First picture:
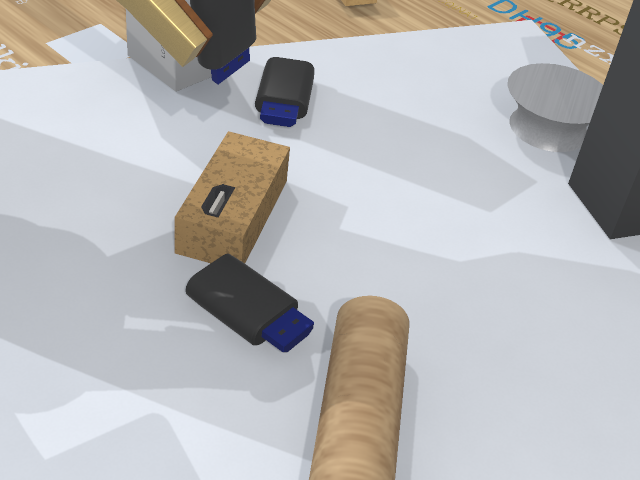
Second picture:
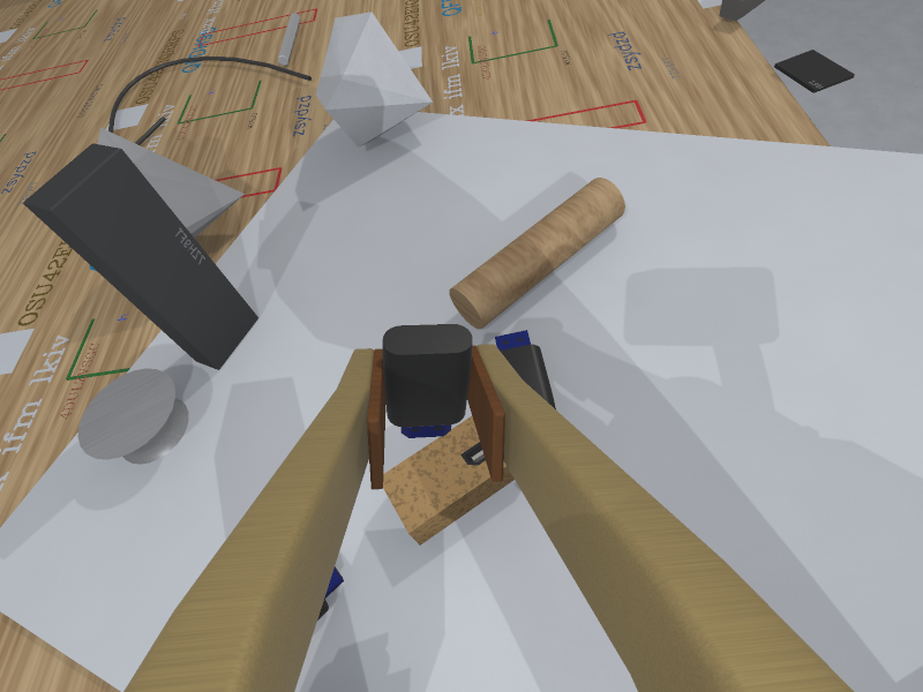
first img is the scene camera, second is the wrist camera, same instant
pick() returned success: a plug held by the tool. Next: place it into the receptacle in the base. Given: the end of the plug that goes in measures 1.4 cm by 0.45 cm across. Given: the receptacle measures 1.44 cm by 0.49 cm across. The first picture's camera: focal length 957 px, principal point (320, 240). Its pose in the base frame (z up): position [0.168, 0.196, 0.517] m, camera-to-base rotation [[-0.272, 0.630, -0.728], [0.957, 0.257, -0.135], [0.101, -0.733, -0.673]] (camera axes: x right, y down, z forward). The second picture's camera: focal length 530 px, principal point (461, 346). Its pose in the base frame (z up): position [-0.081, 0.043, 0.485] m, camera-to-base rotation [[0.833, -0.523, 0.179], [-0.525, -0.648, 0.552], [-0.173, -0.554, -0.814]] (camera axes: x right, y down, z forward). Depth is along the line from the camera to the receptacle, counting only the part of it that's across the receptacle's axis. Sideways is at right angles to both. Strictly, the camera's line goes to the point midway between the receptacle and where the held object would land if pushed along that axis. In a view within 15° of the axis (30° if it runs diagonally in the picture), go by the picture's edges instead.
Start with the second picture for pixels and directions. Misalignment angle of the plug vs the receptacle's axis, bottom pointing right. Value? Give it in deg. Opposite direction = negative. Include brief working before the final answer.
Bottom at (426, 430)
30 mm back along its center line: (427, 362)
If it were straight, that would be at (397, 376)
The difference has a component of 33.5 px right
At about 4.24 px/mm, that's 33.5 / 4.24 = 7.9 mm
Its top leans asin(7.9 / 30) = 15° that way, so its bottom points left
Final answer: -15
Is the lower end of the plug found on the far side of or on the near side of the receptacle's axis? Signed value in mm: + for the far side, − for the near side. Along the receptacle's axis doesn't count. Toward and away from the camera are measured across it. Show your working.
The second picture: bottom at (426, 430), receptacle at (485, 449)
The first picture: bottom at (229, 69), receptacle at (216, 199)
Let g be the gap along the axis, d the offset away from the second picture's camera, and s the offset to the right in the second picture
s ≈ -14.7 mm
In the second picture it looks 10.1 mm out along the axis: 0.41 g + 0.91 d + 0.09 s = 10.1
In the first picture it looks 40.7 mm out along the axis: 0.76 g - 0.32 d - 0.56 s = 40.7
Solving: g = 40.4 mm, d = -5.6 mm
Final answer: -5.6
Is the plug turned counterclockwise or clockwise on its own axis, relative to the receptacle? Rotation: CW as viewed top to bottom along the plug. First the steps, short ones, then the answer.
Across its bottom, its midline runs from (401, 432) to (450, 429)
Matched to the receptacle, that would run from (403, 441) to (447, 420)
So it's rolled about 26° clockwise
Final answer: Clockwise
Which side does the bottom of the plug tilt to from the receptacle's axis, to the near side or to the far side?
Near side
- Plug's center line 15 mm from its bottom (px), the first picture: (226, 34)
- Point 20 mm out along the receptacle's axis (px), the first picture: (218, 151)
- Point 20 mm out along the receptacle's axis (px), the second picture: (476, 424)
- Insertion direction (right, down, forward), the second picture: [0.17, 0.55, 0.81]
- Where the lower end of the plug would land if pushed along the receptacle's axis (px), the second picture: (452, 480)
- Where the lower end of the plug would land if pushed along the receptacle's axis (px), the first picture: (224, 170)
